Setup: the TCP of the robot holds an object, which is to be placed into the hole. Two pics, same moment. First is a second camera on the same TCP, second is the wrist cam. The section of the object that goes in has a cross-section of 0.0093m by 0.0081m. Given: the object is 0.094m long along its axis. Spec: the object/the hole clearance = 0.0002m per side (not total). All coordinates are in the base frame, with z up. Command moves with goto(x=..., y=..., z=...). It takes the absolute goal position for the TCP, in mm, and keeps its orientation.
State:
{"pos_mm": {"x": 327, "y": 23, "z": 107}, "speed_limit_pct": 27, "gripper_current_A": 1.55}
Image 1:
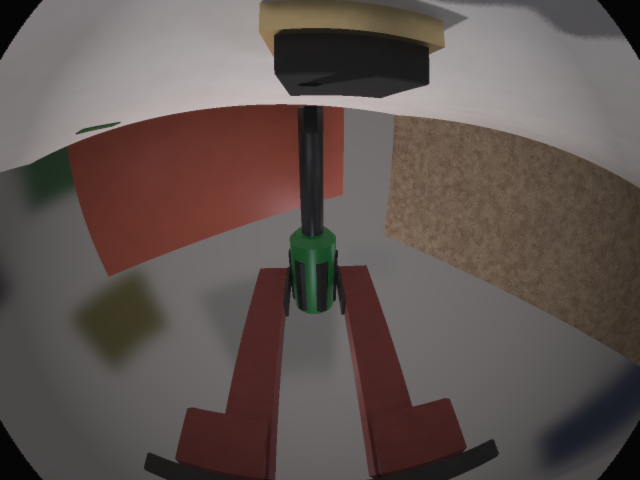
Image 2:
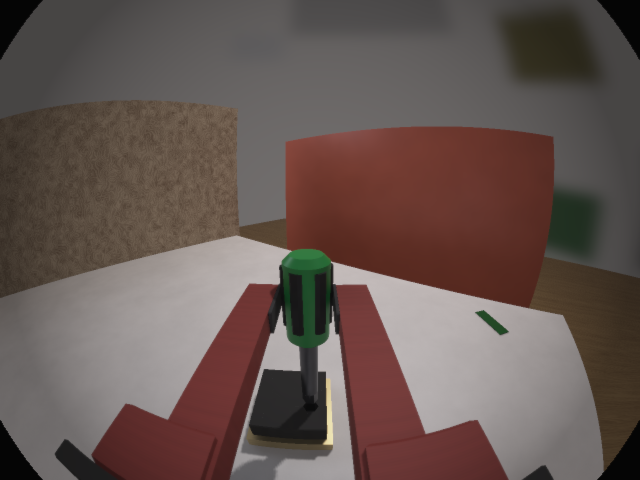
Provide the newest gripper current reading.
1.55 A
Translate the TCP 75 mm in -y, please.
goto(x=327, y=-52, z=107)
